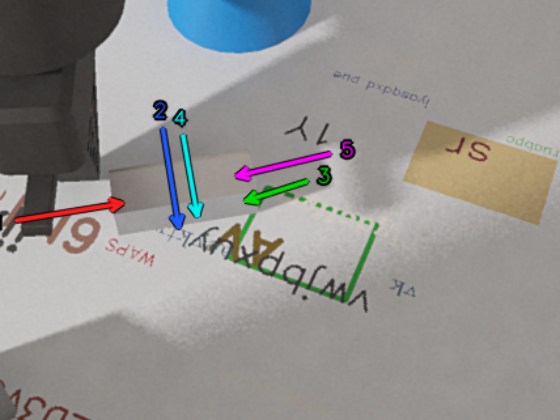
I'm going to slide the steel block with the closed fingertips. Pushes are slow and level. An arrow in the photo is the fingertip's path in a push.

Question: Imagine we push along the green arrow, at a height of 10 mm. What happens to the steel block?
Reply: It slides, and turns clockwise by about 10° (seen from above).
